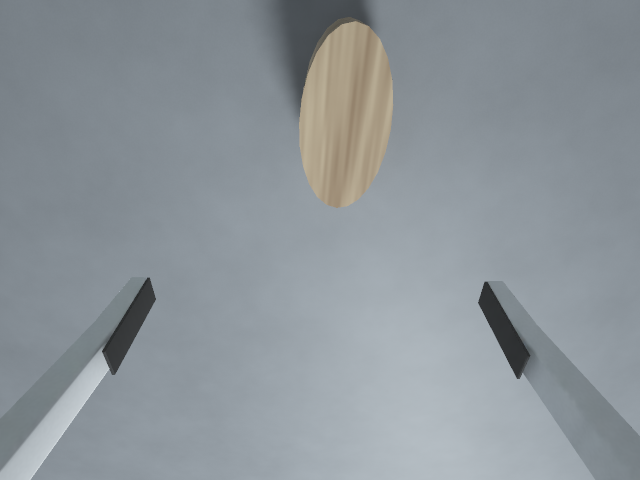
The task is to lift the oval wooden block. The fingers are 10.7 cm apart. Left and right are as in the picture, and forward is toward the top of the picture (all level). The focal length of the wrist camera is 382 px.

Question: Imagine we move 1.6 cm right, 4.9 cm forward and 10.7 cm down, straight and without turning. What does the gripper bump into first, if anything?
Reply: Nothing
